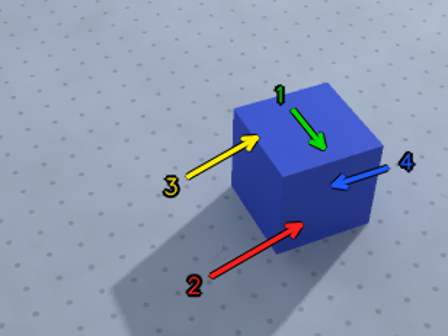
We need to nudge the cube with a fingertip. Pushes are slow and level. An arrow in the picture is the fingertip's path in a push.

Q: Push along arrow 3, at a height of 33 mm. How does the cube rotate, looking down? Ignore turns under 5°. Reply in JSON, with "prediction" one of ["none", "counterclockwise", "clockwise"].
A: {"prediction": "clockwise"}
